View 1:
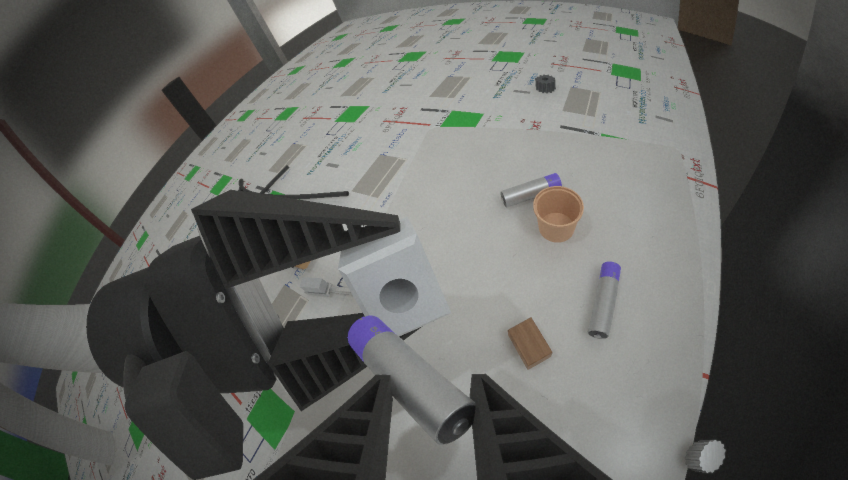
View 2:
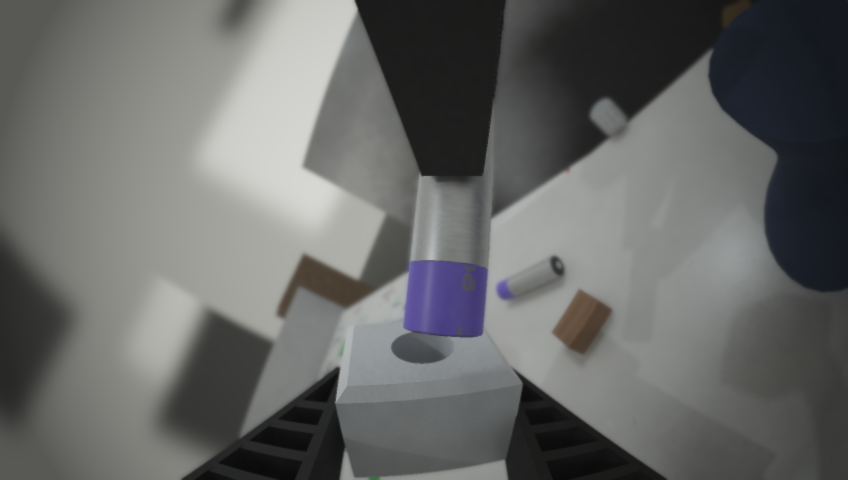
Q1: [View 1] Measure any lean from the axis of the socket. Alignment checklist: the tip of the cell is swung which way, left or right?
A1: left
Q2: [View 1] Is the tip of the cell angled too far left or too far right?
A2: Too far left
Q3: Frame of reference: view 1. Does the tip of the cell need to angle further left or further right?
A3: Further right
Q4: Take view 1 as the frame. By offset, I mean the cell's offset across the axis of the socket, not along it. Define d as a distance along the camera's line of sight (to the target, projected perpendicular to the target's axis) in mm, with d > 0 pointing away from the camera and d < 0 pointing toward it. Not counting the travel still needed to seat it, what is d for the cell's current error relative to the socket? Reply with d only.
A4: 6.5
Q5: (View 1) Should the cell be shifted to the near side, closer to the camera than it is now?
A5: Yes
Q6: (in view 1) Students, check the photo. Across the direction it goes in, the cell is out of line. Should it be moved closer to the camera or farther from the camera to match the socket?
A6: Closer
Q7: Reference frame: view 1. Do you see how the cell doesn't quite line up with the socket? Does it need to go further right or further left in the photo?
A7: It needs to go further right.
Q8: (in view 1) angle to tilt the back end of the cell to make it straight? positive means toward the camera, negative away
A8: +2°
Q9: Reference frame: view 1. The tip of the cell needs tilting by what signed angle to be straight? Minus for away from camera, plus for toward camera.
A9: -2°
